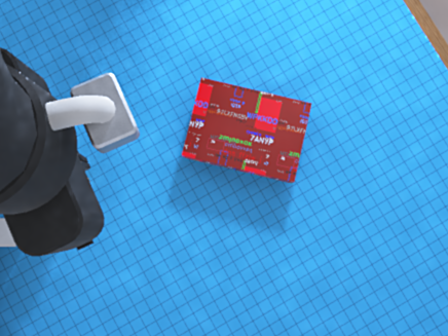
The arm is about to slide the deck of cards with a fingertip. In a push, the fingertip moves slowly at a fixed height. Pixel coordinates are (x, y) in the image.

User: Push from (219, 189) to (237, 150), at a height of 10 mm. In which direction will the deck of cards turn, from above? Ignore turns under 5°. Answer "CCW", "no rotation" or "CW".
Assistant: no rotation

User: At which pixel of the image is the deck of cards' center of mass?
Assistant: (246, 130)
